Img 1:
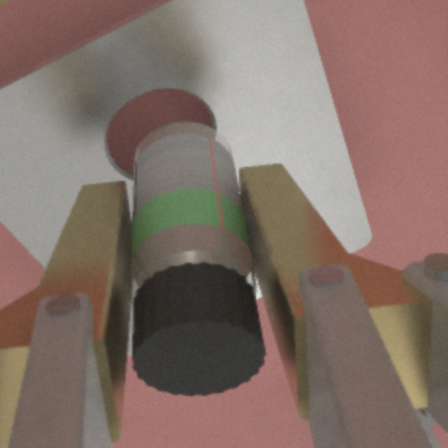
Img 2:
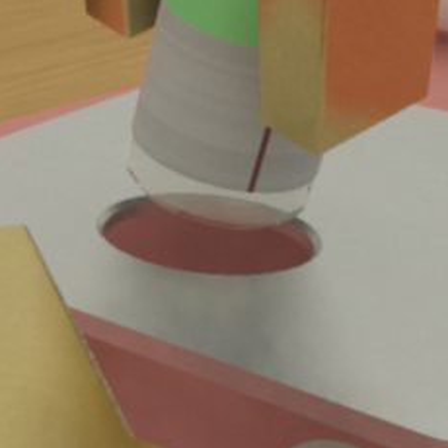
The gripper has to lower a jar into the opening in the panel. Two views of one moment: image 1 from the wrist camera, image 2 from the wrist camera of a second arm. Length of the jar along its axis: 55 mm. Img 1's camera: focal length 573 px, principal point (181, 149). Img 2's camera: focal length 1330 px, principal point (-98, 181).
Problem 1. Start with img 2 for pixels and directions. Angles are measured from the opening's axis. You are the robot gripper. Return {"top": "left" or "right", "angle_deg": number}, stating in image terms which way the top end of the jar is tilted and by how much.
{"top": "right", "angle_deg": 9}

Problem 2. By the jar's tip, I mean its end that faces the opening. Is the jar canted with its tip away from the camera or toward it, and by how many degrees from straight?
Tip away from the camera, 8°

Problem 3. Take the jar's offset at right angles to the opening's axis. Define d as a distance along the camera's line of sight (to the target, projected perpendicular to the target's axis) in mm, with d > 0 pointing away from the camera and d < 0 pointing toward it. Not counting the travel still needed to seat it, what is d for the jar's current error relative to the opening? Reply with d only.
5.9

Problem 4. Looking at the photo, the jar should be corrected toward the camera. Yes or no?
Yes

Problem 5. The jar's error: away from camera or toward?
Away from the camera.
